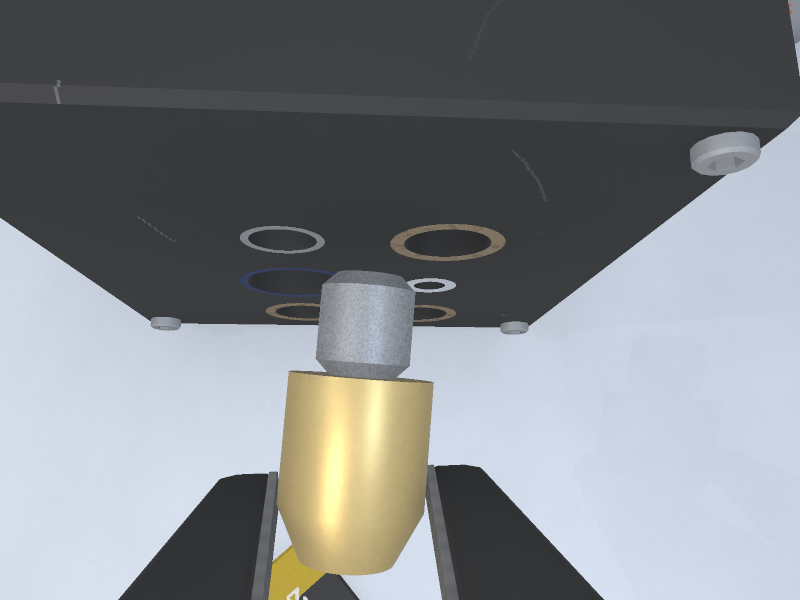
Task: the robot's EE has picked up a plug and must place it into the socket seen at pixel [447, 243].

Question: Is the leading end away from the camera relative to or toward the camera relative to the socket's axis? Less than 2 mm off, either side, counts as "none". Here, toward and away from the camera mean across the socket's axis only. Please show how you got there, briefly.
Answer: Leading end at [370, 275], socket at [447, 243]
Gap along the axis ≈ 7.4 mm
Pushed straight in, it lands at [370, 224]
Its miss has a component of 19.6 px toward the camera
Scale that way ≈ 2.23 px/mm
Offset = 19.6 / 2.23 = 8.8 mm
Answer: Toward
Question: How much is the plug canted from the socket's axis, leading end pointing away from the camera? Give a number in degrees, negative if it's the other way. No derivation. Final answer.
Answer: -9
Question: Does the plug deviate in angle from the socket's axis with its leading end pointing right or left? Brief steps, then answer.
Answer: Leading end at [370, 275]
30 mm back along its center line: [351, 495]
If it were straight, that would be at [367, 500]
The difference has a component of 18.7 px left
At about 7.59 px/mm, that's 18.7 / 7.59 = 2.5 mm
Its tail end leans asin(2.5 / 30) = 5° that way, so its leading end points right
Answer: Right
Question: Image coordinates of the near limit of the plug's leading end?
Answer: [367, 271]
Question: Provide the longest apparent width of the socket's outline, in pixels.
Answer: 87
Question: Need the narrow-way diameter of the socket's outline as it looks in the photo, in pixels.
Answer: 28
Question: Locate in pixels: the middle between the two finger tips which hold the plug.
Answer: [352, 479]
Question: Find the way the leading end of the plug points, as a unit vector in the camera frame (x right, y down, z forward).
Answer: [0.08, -0.99, 0.09]
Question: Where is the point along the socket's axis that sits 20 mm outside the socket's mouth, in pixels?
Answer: [449, 373]
